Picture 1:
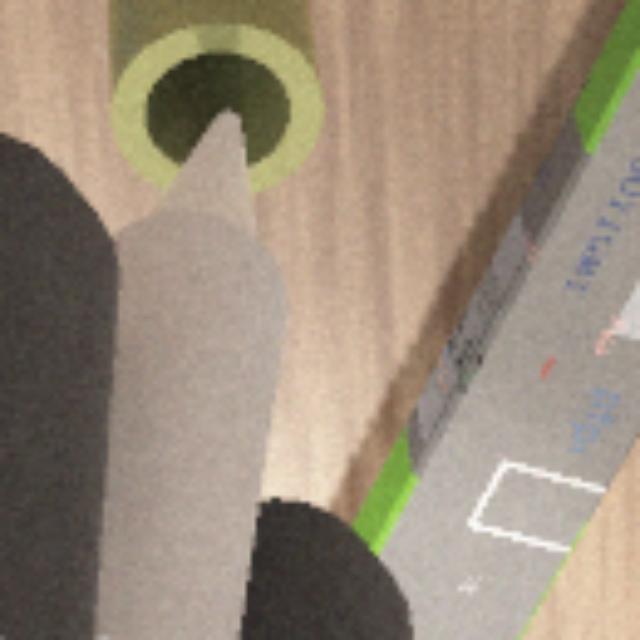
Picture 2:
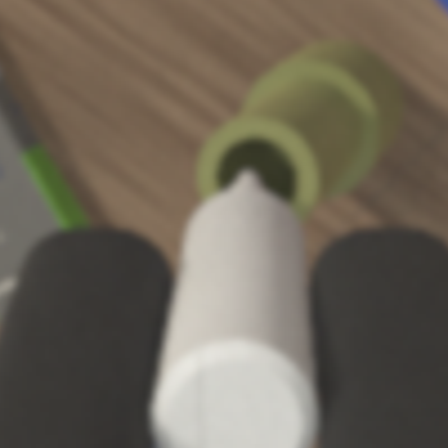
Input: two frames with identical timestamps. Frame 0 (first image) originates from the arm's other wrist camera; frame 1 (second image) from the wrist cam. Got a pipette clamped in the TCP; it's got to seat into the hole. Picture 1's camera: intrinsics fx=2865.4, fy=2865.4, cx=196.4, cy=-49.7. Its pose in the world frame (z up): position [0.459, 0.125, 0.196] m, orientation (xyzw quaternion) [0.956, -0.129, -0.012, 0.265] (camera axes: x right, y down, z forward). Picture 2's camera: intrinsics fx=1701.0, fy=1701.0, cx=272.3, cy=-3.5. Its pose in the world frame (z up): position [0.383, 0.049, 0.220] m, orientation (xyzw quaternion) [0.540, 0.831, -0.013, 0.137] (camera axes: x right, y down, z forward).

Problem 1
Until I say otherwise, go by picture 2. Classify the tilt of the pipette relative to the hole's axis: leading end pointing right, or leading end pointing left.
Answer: Left

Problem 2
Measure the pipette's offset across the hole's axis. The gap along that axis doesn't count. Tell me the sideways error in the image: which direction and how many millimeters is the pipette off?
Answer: Left, 0.8 mm

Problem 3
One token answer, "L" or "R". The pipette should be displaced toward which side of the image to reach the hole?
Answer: R

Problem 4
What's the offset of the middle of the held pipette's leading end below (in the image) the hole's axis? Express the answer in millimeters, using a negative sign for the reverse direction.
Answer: 0.1

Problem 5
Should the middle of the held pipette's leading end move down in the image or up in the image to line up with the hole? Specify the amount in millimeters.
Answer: Up, 0.1 mm

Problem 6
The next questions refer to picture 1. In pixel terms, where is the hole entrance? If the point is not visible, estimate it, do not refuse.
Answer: [217, 113]

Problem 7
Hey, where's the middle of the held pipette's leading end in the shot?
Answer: [227, 124]

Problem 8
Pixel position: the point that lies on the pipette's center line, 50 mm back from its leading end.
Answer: [135, 526]

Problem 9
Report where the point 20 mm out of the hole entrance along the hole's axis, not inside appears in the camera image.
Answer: [235, 305]

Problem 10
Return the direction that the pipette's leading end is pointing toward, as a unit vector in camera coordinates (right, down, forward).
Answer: [0.10, -0.33, 0.94]

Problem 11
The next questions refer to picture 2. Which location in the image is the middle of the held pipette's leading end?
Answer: [248, 180]

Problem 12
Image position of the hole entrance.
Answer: [256, 178]

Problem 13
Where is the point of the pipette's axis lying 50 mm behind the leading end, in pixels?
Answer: [239, 332]

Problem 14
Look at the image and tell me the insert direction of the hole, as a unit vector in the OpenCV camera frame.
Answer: [0.24, -0.13, 0.96]

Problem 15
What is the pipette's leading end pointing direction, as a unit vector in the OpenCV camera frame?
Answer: [0.00, -0.14, 0.99]

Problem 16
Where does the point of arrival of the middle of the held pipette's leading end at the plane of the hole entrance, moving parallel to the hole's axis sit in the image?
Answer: [249, 179]

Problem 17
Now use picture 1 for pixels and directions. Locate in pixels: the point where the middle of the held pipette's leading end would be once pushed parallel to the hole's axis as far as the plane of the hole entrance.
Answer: [227, 120]

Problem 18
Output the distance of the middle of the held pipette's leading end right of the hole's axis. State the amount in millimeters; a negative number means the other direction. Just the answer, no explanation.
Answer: 0.6

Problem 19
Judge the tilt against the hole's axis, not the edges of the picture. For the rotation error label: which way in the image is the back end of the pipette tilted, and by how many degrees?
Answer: Left, 7°

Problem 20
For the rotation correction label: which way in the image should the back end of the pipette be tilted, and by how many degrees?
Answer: Right, 7°
